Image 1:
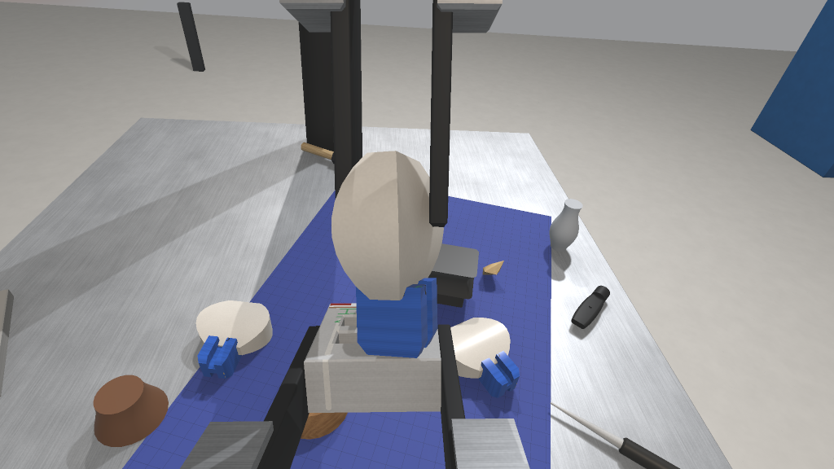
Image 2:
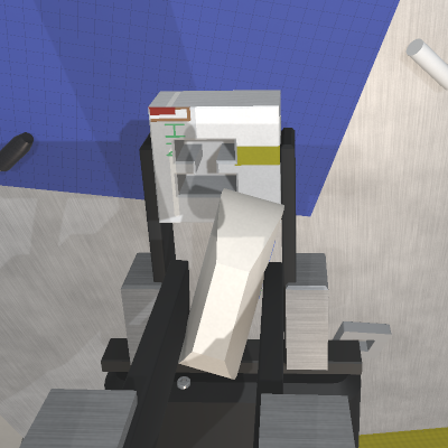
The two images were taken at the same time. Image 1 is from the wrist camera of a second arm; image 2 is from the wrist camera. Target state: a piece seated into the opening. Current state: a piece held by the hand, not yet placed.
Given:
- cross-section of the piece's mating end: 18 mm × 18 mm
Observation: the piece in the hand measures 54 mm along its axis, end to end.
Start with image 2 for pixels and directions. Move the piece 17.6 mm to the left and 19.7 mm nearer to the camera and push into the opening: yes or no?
No. Swing the piece's rear end 4.1° to the right and 13.0° further from the camera, pivoting on its tip. Roll it 16.0° anticlockwise, as seen from its rear end. Then make that move, and slide it straight in.
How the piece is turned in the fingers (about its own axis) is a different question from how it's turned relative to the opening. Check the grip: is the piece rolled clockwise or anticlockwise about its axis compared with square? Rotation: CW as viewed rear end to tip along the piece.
clockwise
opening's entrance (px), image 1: x=367, y=327
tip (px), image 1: x=399, y=348
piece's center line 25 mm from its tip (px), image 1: x=397, y=261
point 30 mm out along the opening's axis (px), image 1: x=363, y=243
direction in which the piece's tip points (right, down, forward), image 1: [0.02, 1.00, 0.03]
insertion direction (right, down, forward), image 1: [0.01, 0.96, 0.27]
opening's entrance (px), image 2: x=205, y=168
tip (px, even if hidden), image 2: x=243, y=242
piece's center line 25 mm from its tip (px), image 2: x=234, y=269
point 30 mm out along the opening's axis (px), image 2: x=189, y=212
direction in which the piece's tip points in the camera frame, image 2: [0.06, -0.10, 0.99]
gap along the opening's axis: 5.7 mm
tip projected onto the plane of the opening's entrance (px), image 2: x=245, y=233
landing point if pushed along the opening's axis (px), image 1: x=400, y=366
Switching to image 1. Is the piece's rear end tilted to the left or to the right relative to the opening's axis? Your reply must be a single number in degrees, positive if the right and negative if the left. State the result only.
0.5
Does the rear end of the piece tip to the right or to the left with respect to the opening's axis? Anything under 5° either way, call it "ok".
ok
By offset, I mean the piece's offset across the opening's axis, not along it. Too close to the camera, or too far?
Too close.
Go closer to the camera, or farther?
Farther.
